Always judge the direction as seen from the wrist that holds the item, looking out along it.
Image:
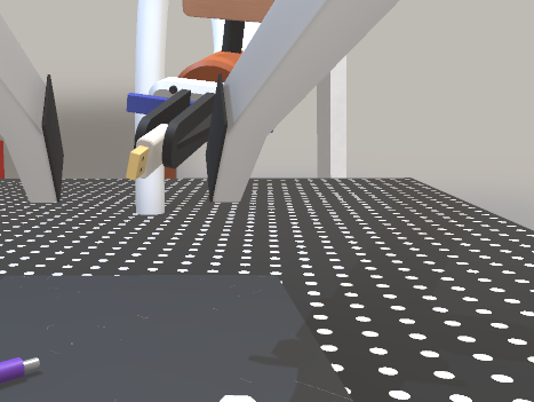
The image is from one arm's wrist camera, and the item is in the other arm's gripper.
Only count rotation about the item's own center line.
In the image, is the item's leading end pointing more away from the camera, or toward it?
Toward
